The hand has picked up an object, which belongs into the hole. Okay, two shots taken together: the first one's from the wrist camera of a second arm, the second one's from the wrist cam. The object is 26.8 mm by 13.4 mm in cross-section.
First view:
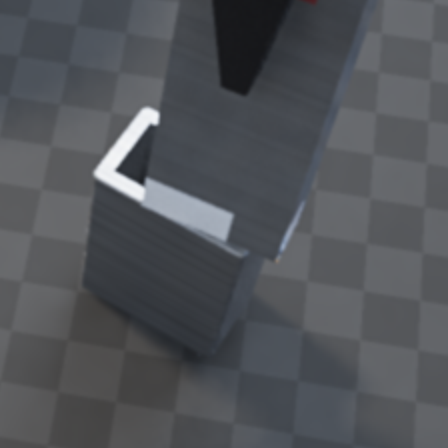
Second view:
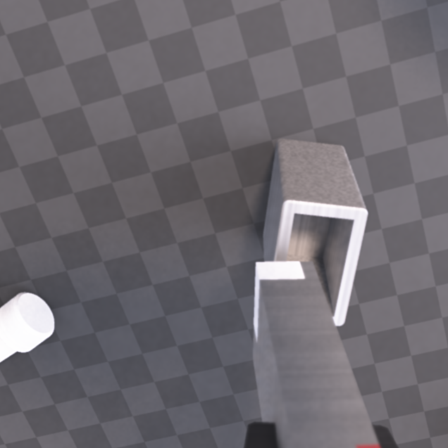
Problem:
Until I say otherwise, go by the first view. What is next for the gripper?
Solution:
Tilt the object's back end 5° closer to the camera, pivoting on its leading end. Twist it 5° clockwise, as seen from its back end. Shift the object 6.7 mm left and 9.6 mm farther from the camera. Then slide it straight in.
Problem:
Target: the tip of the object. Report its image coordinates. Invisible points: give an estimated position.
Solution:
(221, 209)
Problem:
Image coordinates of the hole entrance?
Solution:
(192, 179)
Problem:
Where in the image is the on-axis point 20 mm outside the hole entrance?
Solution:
(208, 116)
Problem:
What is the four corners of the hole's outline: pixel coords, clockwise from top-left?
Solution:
(150, 121), (274, 187), (238, 239), (112, 171)
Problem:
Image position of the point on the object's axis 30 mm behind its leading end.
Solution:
(251, 98)
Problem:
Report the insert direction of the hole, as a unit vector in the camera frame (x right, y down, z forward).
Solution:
[-0.01, 0.47, 0.88]
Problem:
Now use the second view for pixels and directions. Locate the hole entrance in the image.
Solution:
(315, 266)
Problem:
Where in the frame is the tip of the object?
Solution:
(281, 309)
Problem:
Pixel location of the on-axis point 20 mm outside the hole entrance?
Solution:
(322, 313)
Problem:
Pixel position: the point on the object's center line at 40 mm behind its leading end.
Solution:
(309, 426)
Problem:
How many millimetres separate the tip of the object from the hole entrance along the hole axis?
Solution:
6.3 mm
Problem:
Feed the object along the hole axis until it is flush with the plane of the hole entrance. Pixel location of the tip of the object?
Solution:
(280, 295)
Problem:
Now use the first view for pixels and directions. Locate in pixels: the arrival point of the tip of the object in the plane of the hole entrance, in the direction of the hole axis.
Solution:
(216, 228)
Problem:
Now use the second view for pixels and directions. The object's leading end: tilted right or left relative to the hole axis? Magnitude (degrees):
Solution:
Left, 5°
